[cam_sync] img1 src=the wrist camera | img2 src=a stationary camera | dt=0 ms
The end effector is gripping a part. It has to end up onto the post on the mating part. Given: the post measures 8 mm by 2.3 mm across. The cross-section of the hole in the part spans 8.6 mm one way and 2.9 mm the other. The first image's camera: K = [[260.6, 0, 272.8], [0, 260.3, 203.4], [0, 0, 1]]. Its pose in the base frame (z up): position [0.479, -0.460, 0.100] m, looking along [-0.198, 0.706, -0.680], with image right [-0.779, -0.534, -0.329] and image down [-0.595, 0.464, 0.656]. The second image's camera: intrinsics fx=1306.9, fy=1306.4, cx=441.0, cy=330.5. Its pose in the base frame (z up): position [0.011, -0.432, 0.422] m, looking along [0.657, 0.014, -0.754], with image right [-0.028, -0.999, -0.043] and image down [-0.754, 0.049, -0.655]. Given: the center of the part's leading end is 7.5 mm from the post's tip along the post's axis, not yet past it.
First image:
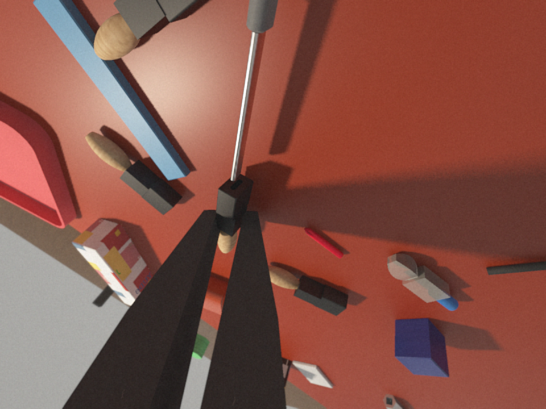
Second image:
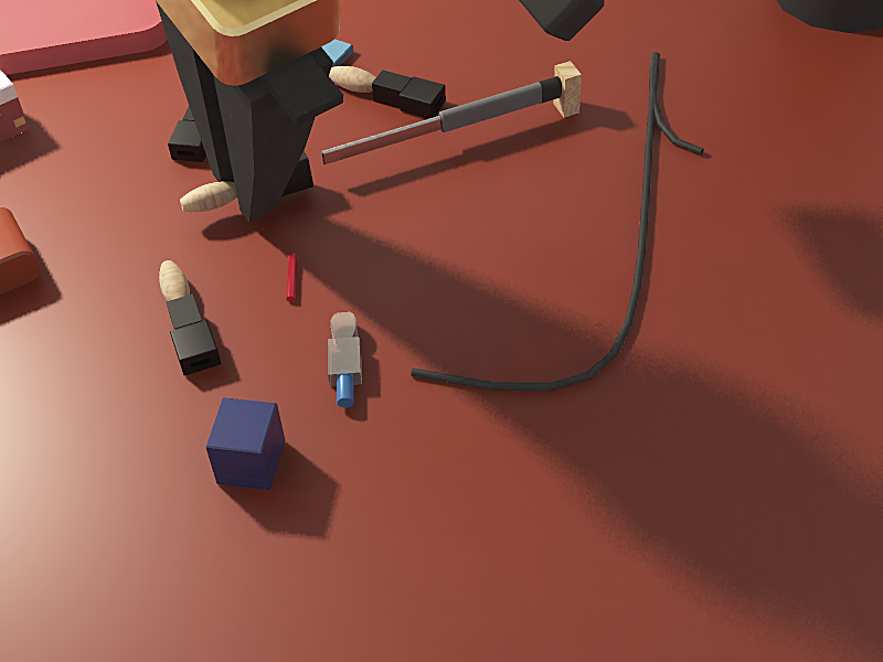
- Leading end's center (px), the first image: [236, 184]
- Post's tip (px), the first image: [235, 176]
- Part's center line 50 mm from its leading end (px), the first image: [227, 240]
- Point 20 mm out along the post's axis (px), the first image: [231, 204]
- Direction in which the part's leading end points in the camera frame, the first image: [0.22, -0.65, -0.73]
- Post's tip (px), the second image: [322, 158]
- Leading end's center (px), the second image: [308, 167]
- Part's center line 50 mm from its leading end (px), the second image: [205, 198]
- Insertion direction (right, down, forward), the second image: [0.92, -0.31, 0.22]
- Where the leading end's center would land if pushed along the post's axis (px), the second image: [323, 162]
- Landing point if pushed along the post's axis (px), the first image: [238, 173]

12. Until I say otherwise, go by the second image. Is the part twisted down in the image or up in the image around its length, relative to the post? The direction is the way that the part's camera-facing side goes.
Up

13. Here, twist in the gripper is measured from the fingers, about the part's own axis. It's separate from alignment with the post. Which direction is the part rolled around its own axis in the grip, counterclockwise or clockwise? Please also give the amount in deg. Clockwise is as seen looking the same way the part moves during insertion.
Counterclockwise, 26 deg

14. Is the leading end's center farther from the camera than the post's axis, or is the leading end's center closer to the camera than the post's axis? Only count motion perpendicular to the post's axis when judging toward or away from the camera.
Farther

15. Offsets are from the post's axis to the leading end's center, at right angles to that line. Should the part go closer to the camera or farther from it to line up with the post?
Closer

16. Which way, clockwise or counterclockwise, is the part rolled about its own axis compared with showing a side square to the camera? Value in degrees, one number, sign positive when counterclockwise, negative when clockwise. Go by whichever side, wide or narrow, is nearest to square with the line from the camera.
-33
